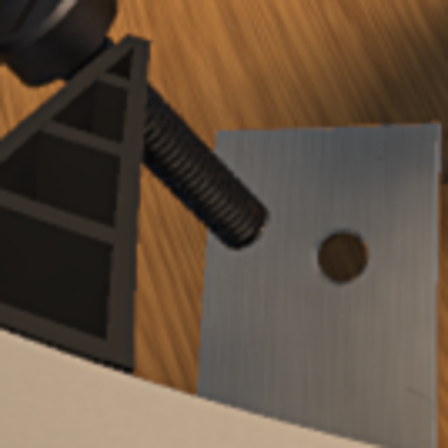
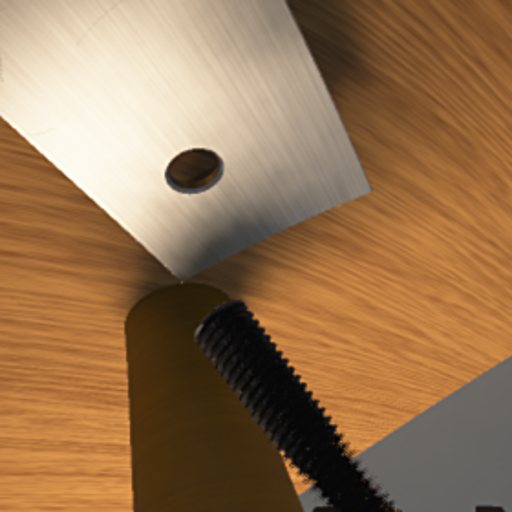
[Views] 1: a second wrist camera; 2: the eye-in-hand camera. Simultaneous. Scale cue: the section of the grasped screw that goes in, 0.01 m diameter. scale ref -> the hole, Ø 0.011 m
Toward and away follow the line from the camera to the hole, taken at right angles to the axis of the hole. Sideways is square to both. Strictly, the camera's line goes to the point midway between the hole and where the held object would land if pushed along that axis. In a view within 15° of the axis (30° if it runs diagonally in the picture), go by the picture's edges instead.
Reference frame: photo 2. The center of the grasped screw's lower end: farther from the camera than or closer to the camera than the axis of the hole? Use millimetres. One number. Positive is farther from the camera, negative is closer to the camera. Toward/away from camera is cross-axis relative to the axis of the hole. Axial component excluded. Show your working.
Photo 2: leading end at (218, 319), hole at (194, 171)
Photo 1: leading end at (246, 227), hole at (340, 256)
Let g be the gap along the axis, d the offset away from photo 2's camera, and s the offset to the right in photo 2
s ≈ -0.4 mm
In photo 2 it looks 23.7 mm out along the axis: 0.59 g + 0.81 d = 23.7
In photo 1 it looks 4.1 mm across the axis (down is positive): -0.99 d + 0.11 s = 4.1
Solving: g = 45.9 mm, d = -4.2 mm
Final answer: -4.2
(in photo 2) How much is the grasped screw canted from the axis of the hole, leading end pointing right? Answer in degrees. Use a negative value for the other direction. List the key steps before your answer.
Leading end at (218, 319)
30 mm back along its center line: (331, 469)
If it were straight, that would be at (256, 491)
The difference has a component of 81.9 px right
At about 7.01 px/mm, that's 81.9 / 7.01 = 11.7 mm
Its tail end leans asin(11.7 / 30) = 23° that way, so its leading end points left
Final answer: -23
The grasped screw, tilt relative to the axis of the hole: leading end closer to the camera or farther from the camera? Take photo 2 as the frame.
closer
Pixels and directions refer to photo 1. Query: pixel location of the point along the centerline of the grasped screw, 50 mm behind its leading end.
(55, 24)
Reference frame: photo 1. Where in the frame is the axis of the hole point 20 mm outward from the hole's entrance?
(307, 236)
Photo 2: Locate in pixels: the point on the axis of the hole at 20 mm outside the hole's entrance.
(204, 230)
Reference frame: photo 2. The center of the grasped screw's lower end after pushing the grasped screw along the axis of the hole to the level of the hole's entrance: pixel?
(190, 157)
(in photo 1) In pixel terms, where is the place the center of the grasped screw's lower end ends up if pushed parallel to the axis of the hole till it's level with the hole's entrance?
(334, 274)
